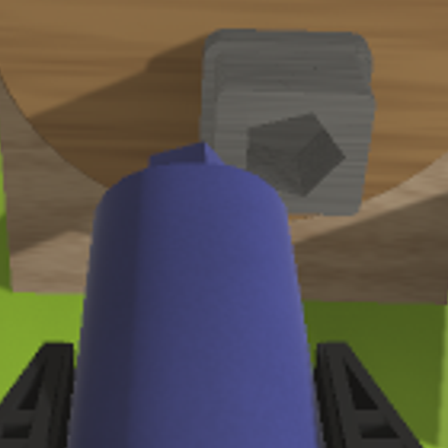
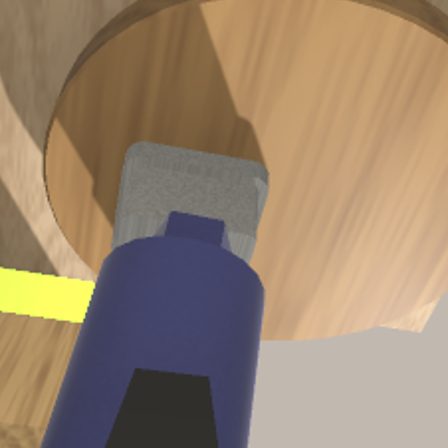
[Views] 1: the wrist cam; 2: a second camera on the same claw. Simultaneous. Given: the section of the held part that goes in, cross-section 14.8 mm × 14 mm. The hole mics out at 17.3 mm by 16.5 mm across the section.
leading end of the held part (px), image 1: x=189, y=175
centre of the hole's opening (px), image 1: x=291, y=155
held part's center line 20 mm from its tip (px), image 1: x=191, y=272
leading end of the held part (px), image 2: x=193, y=239
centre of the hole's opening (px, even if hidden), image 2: x=180, y=271
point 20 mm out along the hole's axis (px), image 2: x=166, y=364
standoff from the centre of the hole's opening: 6.8 mm
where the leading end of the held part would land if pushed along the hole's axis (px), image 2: x=197, y=210
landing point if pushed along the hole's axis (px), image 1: x=189, y=150

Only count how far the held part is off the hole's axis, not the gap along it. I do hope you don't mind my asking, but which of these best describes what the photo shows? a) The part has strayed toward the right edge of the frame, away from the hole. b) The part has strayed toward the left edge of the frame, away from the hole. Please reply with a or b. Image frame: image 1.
b

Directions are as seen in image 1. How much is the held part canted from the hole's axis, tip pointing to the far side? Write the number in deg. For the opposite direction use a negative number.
-4

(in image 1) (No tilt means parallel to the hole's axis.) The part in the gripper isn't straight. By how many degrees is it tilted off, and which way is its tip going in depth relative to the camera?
4°, tip toward the camera

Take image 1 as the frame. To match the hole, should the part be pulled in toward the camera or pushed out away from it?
Pushed out

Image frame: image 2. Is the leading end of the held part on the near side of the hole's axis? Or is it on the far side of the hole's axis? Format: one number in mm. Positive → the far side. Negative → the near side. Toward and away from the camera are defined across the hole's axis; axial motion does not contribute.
-16.8

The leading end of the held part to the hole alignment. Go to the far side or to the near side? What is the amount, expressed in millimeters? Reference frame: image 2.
16.8 mm to the far side

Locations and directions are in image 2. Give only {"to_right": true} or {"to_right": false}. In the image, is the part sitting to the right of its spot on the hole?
{"to_right": true}
